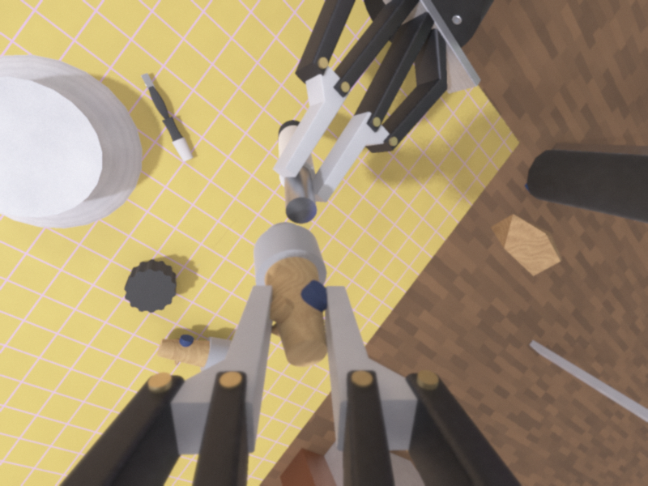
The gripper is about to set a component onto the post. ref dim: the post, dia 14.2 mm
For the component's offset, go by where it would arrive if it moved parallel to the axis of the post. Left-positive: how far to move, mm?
-8.7 mm

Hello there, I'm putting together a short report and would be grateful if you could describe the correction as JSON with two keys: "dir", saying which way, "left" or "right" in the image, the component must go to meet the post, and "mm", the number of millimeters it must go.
{"dir": "right", "mm": 8.7}

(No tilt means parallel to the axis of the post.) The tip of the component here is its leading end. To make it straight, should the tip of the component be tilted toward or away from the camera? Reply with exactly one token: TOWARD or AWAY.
TOWARD

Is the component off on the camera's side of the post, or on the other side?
the other side

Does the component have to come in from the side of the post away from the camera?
Yes

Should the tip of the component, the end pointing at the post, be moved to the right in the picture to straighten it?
Yes
